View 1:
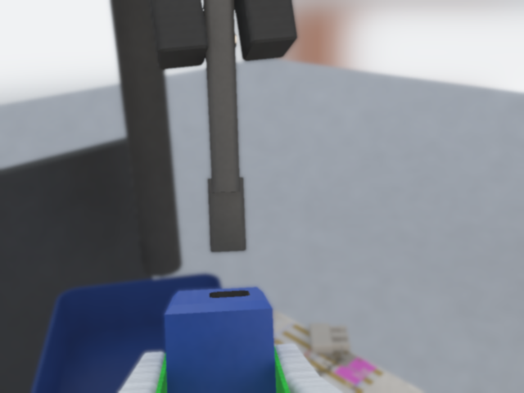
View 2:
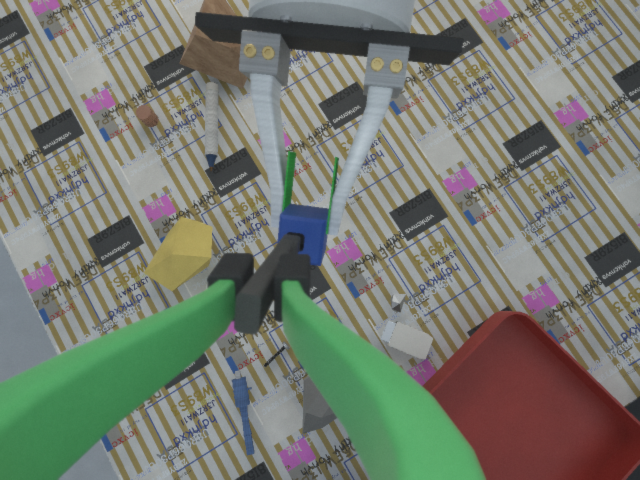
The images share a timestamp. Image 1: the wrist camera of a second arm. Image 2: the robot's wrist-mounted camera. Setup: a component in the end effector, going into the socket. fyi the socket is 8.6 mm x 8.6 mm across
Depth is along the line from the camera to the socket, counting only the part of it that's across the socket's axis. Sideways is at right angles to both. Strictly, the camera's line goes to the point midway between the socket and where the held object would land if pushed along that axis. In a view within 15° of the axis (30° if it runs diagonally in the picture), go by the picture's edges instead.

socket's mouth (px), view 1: [229, 294]
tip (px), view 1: [228, 250]
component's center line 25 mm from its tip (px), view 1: [223, 131]
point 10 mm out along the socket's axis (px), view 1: [227, 246]
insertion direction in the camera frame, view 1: [0.04, 1.00, -0.02]
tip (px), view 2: [291, 243]
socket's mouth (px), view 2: [294, 241]
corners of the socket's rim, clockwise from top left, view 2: [286, 231], [305, 233], [303, 252], [284, 249]
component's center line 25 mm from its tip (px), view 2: [280, 261]
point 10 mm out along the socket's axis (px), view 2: [291, 248]
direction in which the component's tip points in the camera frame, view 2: [0.10, -0.26, 0.96]
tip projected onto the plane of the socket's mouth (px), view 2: [295, 237]
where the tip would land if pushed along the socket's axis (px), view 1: [230, 295]
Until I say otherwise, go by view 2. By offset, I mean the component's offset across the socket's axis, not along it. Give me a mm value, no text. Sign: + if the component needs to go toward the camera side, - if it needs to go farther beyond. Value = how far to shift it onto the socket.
-1.7
